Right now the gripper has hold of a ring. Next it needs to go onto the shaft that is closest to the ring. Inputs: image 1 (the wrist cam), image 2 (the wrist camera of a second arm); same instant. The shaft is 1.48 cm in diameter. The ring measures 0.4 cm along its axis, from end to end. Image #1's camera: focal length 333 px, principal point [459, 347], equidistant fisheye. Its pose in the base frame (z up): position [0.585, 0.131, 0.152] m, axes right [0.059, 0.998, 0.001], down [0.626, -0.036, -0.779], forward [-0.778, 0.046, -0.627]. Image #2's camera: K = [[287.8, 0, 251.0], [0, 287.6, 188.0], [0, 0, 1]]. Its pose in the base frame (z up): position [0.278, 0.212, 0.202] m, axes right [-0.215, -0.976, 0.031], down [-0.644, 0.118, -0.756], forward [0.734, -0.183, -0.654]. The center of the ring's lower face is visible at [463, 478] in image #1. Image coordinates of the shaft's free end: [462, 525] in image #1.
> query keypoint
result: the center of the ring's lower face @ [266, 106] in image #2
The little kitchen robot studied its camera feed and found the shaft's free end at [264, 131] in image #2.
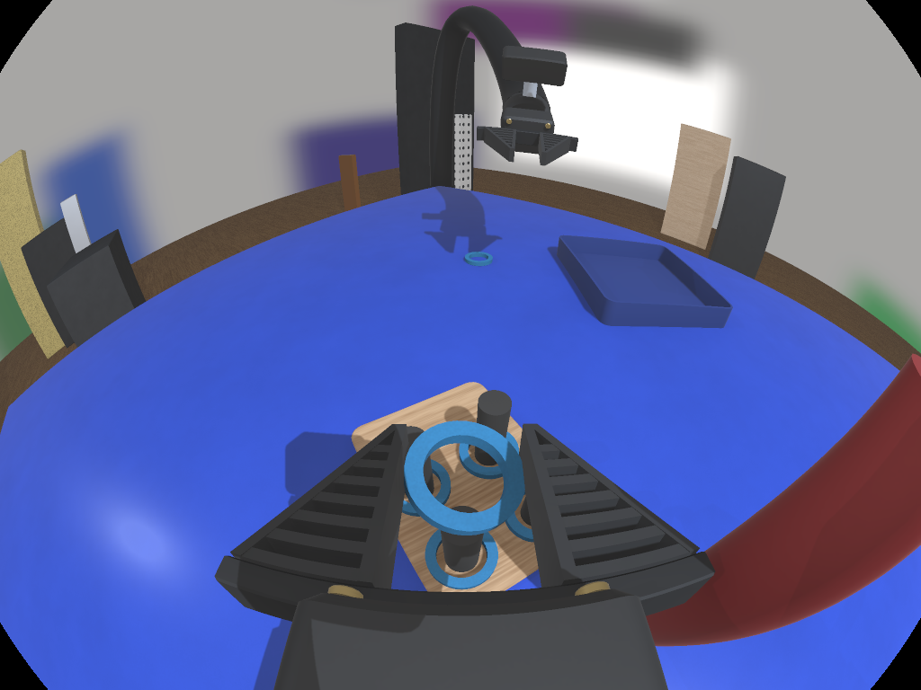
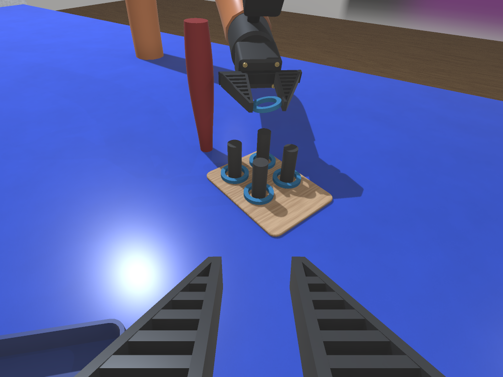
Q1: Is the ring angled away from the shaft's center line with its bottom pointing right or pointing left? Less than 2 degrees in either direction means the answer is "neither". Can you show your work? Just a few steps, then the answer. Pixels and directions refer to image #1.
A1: Bottom at [463, 478]
10 mm back along its center line: [472, 462]
If it were straight, that would be at [463, 458]
The difference has a component of 8.3 px right
At about 4.27 px/mm, that's 8.3 / 4.27 = 1.9 mm
Its top leans asin(1.9 / 10) = 11° that way, so its bottom points left
So: Left
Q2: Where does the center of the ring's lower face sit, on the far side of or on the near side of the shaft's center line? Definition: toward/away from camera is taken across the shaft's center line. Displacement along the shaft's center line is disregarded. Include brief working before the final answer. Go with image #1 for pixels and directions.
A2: Image #1: bottom at [463, 478], shaft at [462, 525]
Image #2: bottom at [266, 106], shaft at [264, 131]
Let g be the gap along the axis, d the offset away from image #1's camera, and s the offset to the right in image #1
s ≈ -0.1 mm
In image #1 it looks 12.3 mm out along the axis: 0.35 g + 0.94 d = 12.3
In image #2 it looks 25.0 mm out along the axis: 0.87 g - 0.48 d - 0.1 s = 25.0
Solving: g = 29.8 mm, d = 2.0 mm
So: Far side
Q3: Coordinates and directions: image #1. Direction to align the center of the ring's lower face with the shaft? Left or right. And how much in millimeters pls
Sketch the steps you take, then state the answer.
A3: Bottom at [463, 478], shaft at [462, 525]
Gap along the axis ≈ 29.8 mm
Pushed straight on, it lands at [462, 520]
Its miss has a component of 0.3 px left
Scale that way ≈ 3.04 px/mm
Offset = 0.3 / 3.04 = 0.1 mm
So: 0.1 mm right
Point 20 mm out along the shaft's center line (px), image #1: [463, 500]
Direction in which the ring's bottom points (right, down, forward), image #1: [-0.19, 0.71, 0.68]
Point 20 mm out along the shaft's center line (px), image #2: [265, 114]
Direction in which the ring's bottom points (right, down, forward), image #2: [0.17, 0.78, 0.61]
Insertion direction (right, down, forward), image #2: [-0.03, 0.76, 0.65]
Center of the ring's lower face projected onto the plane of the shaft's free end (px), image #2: [264, 132]
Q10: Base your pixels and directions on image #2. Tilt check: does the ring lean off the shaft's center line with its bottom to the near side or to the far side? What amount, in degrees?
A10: 2 degrees to the near side
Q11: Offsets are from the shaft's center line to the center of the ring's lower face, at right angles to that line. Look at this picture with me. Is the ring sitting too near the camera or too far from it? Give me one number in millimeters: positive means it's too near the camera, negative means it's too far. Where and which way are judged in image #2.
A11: +1.8 mm
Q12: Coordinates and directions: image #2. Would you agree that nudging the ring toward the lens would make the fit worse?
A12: Yes
